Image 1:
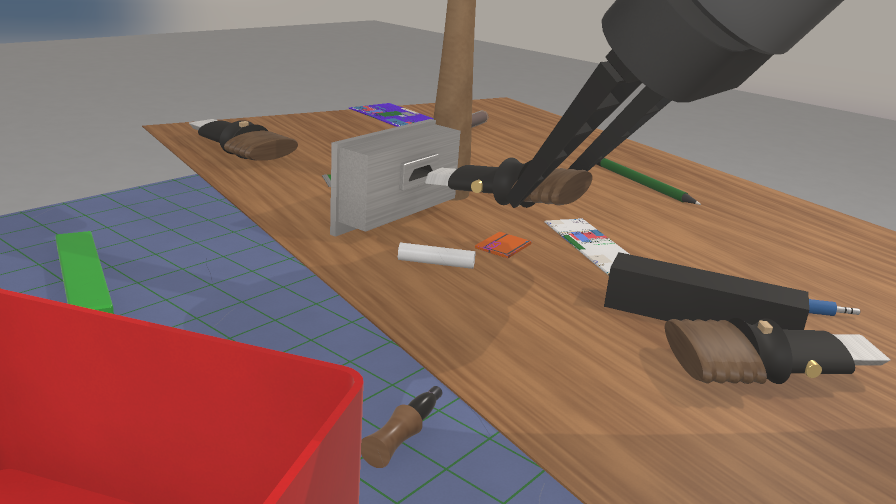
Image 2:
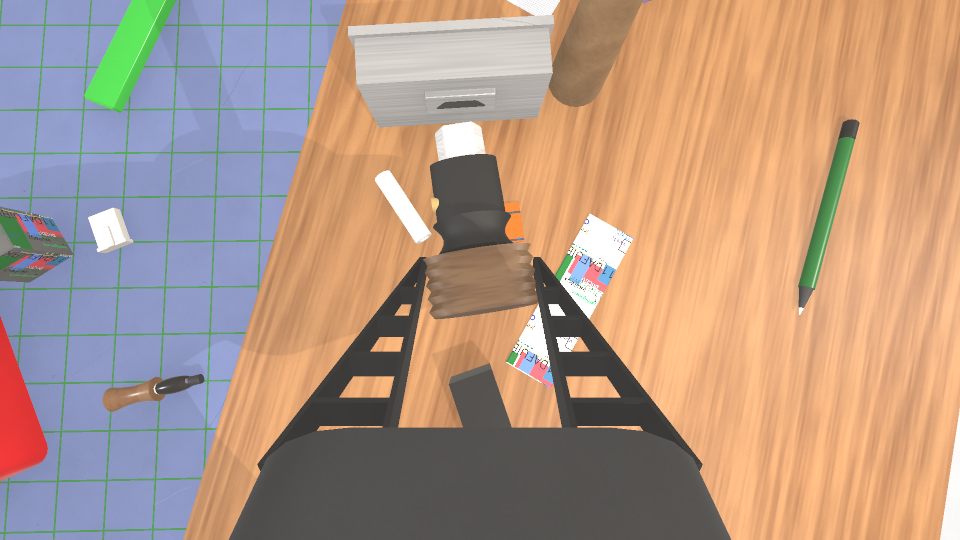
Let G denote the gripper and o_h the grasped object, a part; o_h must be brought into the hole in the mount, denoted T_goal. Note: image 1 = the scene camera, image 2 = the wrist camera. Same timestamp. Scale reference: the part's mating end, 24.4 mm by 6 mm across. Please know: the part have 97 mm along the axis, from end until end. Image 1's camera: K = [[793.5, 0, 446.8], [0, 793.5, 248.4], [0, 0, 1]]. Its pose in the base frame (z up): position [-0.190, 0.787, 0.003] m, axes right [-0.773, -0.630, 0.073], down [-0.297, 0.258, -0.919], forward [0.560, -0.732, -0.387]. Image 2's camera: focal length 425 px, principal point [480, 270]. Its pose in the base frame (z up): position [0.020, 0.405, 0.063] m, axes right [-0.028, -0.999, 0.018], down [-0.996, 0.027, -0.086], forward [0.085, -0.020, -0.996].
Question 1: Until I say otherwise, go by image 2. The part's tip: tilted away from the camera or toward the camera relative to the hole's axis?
Away

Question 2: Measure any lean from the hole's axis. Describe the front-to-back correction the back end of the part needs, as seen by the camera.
Leaning away from the camera

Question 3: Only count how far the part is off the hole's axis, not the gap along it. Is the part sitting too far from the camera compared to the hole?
No

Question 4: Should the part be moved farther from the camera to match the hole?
Yes

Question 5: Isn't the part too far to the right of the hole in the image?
No

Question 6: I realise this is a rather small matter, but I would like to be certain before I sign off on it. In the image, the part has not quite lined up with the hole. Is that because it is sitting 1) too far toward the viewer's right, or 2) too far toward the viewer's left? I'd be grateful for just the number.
2

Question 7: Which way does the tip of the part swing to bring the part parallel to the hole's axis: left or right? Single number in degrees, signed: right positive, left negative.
4

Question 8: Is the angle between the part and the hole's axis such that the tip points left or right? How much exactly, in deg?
Left, 4°

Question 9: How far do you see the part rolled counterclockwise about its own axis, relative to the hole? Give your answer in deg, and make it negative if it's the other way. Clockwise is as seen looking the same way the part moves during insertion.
1
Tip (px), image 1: [434, 174]
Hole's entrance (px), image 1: [421, 172]
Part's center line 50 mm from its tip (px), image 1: [504, 181]
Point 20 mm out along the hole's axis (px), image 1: [446, 179]
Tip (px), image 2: [457, 126]
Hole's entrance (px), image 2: [460, 104]
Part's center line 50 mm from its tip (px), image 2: [471, 217]
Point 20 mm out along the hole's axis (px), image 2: [463, 141]
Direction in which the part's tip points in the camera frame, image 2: [-0.15, -0.96, 0.23]
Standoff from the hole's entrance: 12.8 mm
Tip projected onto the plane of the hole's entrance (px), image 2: [455, 102]
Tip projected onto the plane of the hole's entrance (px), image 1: [419, 169]

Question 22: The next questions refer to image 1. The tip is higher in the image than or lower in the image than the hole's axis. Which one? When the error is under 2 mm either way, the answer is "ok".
ok
